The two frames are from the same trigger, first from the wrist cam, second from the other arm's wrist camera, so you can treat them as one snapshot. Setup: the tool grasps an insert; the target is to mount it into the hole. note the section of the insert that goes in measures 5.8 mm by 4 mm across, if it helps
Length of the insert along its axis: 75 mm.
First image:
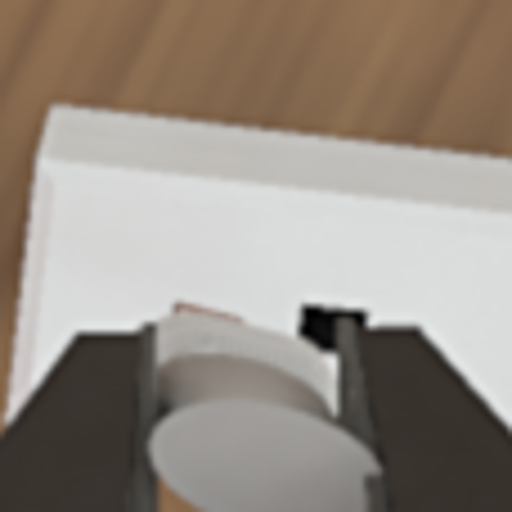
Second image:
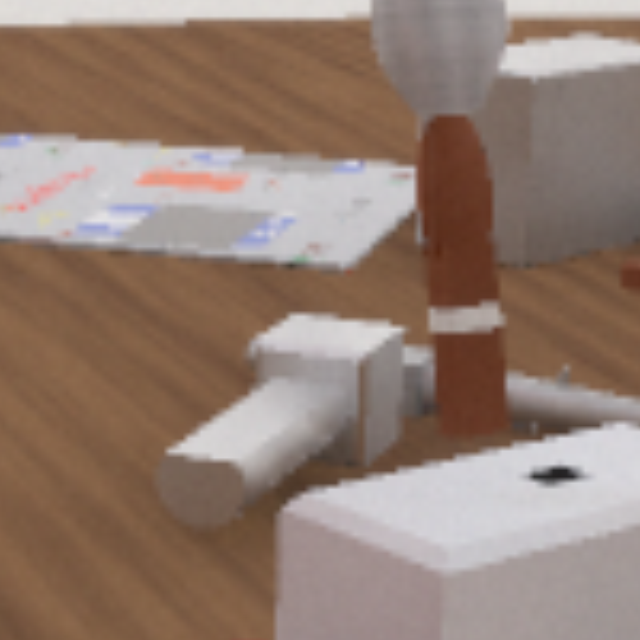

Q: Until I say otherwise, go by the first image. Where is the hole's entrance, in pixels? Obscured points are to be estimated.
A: (332, 330)
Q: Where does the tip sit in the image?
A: (202, 331)
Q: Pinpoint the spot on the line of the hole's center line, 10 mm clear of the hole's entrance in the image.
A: (340, 365)
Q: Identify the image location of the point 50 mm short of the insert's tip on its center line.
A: (238, 407)
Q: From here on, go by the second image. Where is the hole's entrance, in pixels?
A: (556, 475)
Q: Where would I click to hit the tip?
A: (474, 433)
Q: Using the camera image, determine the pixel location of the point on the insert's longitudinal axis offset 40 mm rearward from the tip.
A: (440, 33)
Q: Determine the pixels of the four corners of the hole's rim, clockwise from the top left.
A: (519, 474), (562, 465), (592, 475), (549, 485)
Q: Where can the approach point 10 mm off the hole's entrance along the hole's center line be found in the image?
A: (562, 381)
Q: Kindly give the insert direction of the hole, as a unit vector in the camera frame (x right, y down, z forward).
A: [-0.04, 0.94, 0.35]
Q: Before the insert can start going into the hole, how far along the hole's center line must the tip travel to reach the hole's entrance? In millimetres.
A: 6.2 mm
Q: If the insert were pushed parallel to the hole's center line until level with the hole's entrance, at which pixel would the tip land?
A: (471, 493)
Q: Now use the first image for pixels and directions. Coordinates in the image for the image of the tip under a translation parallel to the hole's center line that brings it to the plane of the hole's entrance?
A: (201, 310)
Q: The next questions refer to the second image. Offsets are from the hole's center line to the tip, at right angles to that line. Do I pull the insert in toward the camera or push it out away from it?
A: Push it out away from the camera, 7.9 mm.
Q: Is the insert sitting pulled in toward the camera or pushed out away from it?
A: Pulled in toward the camera, 7.9 mm.
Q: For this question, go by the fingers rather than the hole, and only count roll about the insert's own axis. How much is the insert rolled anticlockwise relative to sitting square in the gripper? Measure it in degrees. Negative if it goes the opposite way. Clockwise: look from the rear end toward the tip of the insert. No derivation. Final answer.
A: -15
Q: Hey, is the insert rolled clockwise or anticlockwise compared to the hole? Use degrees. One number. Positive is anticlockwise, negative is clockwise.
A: -8
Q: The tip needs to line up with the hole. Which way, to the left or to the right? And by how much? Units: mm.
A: right, 8.5 mm
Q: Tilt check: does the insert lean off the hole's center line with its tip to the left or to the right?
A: right
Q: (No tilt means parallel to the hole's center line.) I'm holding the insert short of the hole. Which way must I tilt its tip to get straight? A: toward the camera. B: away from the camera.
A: B
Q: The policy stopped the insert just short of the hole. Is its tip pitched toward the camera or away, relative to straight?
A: Its tip is pitched toward the camera.
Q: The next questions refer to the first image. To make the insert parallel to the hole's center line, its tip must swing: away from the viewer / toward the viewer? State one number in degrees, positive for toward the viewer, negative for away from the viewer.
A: 11
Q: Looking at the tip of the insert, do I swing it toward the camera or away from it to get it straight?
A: Toward
